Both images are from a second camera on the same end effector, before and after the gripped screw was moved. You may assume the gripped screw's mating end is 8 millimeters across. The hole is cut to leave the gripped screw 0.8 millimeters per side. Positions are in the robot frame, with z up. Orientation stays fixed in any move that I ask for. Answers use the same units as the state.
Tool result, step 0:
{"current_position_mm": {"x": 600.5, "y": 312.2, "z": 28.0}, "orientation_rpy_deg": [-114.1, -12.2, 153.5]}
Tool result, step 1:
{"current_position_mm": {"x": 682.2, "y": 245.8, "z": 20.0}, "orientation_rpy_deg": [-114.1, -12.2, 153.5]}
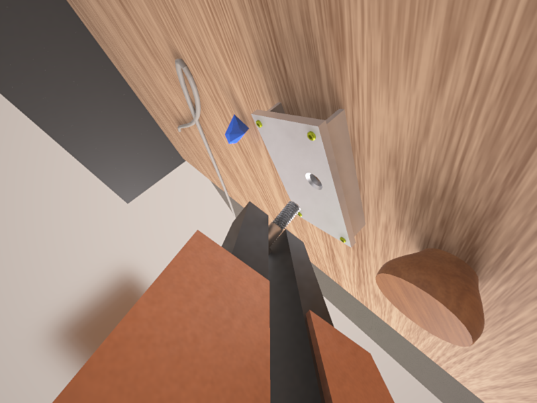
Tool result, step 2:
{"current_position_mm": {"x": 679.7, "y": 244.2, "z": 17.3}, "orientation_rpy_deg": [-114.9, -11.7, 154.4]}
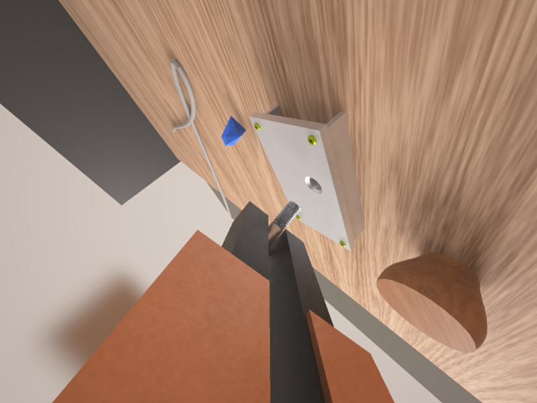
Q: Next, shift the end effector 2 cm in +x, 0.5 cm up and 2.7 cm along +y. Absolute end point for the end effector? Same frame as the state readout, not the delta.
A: {"x": 699.7, "y": 271.2, "z": 22.3}

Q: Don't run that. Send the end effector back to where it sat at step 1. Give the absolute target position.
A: {"x": 682.2, "y": 245.8, "z": 20.0}
